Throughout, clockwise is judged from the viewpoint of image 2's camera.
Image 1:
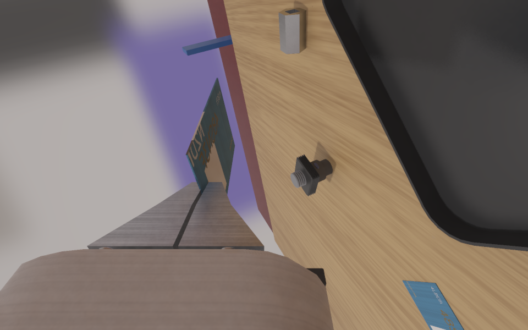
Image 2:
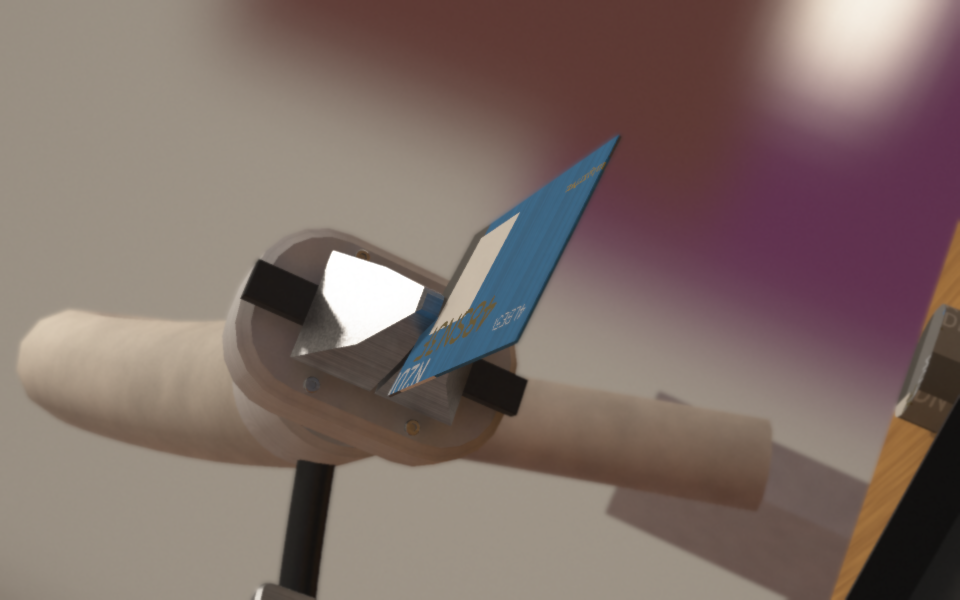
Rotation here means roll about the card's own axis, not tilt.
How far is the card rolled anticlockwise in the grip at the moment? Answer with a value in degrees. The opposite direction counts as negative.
-8.1
